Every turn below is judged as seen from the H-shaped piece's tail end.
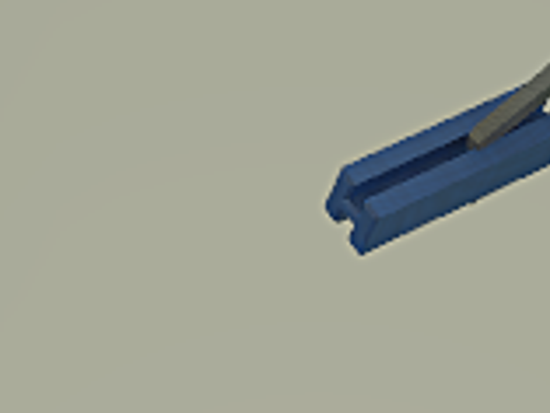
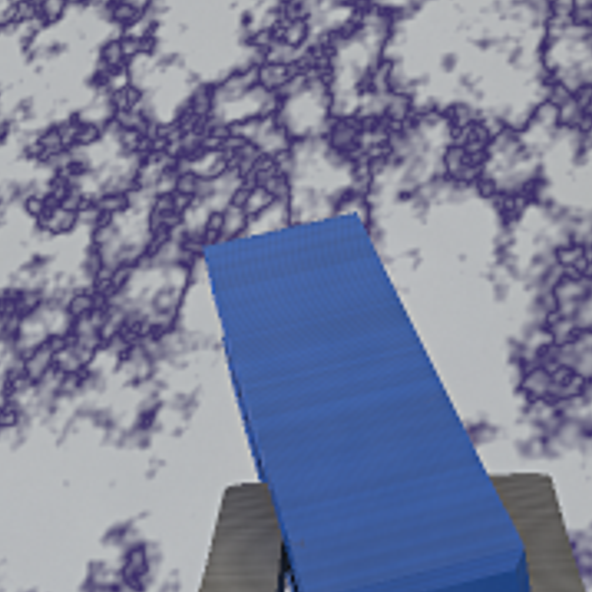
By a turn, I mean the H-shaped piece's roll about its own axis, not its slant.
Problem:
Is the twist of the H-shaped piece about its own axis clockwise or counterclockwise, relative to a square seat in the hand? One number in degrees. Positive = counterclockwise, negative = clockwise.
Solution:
+7
